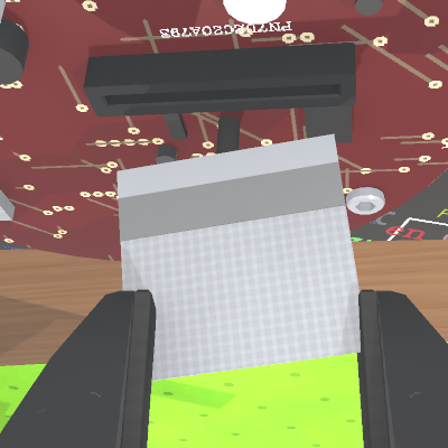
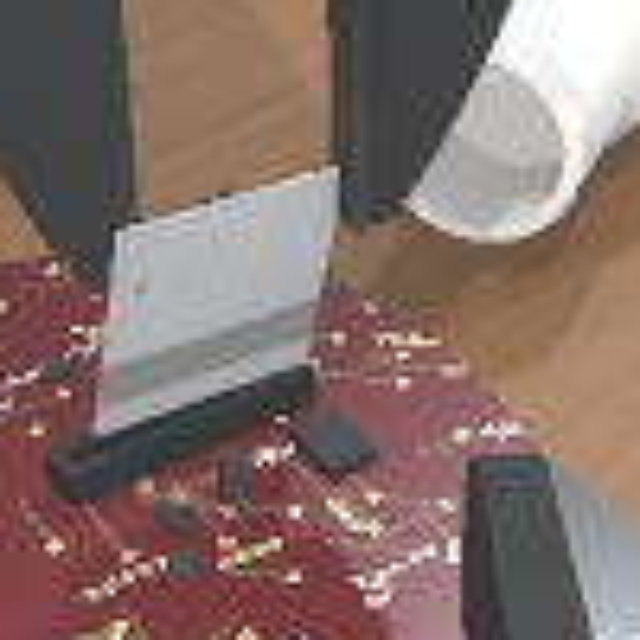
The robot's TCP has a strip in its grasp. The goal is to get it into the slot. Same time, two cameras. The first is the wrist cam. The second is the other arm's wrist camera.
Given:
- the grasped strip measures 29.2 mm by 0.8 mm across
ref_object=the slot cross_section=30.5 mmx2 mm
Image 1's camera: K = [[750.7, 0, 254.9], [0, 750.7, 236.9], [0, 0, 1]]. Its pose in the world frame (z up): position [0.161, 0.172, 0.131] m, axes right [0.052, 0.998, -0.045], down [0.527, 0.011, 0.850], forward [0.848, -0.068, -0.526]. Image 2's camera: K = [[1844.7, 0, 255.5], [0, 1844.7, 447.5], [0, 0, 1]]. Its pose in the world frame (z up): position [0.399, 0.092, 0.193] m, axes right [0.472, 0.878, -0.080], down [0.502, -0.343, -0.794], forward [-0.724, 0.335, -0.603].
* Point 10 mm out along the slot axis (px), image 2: x=177, y=342
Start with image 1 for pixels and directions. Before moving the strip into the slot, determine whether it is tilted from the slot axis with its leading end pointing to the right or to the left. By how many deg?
Left, 9 deg
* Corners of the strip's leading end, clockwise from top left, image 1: x=120, y=170, x=330, y=134, x=331, y=137, x=122, y=173
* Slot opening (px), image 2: x=183, y=408
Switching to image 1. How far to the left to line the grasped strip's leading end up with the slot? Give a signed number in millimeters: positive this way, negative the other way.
1.1
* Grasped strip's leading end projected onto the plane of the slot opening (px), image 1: x=226, y=120
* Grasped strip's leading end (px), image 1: x=224, y=154
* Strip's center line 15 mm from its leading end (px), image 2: x=219, y=296
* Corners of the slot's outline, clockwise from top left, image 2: x=66, y=451, x=285, y=358, x=294, y=367, x=75, y=461
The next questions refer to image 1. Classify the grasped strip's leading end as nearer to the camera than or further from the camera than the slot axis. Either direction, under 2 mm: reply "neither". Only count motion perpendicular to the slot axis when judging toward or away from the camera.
Further
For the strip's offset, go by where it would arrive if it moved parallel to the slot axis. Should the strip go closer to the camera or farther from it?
Closer
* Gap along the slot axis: 5.5 mm
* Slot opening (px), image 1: x=220, y=96
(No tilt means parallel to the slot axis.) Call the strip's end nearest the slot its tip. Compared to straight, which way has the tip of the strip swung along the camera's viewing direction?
Toward the camera
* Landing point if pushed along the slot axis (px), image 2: x=205, y=431
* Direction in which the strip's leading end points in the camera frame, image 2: [-0.14, 0.72, 0.68]
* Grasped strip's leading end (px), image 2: x=203, y=395
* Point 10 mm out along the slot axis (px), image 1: x=215, y=161
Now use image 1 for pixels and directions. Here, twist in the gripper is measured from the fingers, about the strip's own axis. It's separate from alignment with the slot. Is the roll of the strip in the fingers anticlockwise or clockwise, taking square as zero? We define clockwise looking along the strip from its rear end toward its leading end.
Anticlockwise
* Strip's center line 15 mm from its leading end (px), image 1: x=235, y=261
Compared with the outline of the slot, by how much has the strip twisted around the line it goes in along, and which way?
Anticlockwise, 3°.
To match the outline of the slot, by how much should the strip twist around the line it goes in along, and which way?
Clockwise, 3°.
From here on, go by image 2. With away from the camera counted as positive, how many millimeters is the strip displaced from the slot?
-4.6 mm
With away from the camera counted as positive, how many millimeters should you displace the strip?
4.6 mm
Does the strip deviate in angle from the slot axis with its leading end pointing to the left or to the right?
Left
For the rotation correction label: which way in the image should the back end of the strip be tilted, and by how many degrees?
Left, 10°
